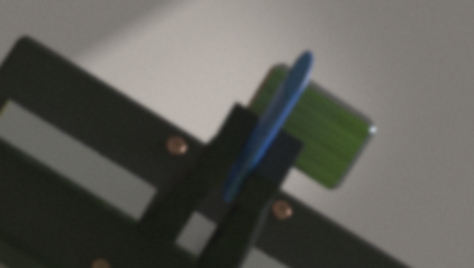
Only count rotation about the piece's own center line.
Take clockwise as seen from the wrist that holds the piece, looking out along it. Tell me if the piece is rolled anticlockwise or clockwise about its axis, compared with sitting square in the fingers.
Clockwise

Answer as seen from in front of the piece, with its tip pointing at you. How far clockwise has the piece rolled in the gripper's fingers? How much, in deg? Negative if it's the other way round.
-6

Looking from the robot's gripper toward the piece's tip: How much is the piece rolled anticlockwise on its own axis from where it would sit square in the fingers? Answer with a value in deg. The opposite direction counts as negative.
-6
